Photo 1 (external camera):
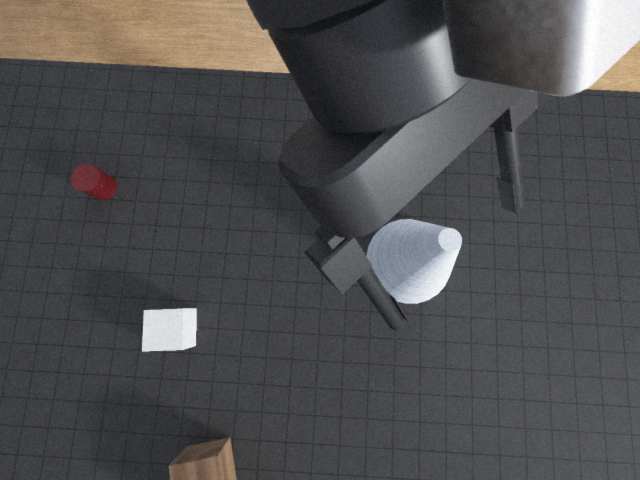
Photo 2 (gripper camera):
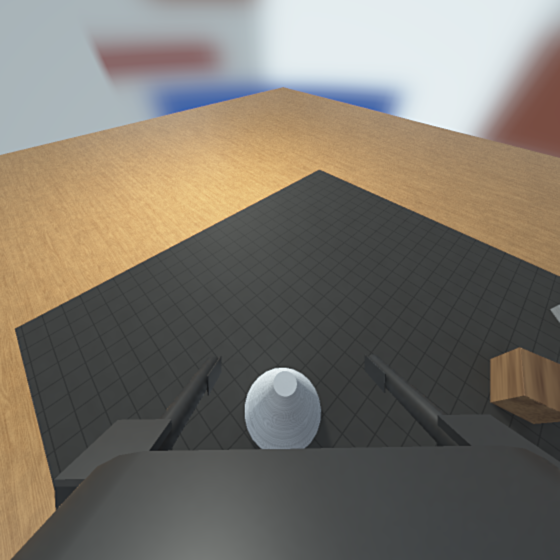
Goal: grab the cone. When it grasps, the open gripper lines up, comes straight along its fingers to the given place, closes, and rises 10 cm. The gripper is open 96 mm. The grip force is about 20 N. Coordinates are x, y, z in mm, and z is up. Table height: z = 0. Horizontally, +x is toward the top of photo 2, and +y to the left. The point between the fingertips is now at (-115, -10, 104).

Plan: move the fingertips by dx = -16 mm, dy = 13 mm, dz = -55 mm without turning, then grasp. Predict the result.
It's held firmly, and lifts cleanly.

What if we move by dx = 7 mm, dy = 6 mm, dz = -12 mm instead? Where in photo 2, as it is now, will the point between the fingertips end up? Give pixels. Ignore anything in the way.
(284, 357)

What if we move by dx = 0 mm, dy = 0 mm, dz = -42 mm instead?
(290, 378)

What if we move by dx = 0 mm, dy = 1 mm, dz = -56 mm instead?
(289, 382)

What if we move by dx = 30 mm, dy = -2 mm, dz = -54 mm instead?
(291, 347)

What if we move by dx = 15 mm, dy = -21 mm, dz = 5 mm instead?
(323, 339)

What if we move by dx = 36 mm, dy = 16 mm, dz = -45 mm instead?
(272, 338)

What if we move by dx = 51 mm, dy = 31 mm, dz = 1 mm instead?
(252, 298)

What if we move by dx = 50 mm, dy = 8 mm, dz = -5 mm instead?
(280, 303)
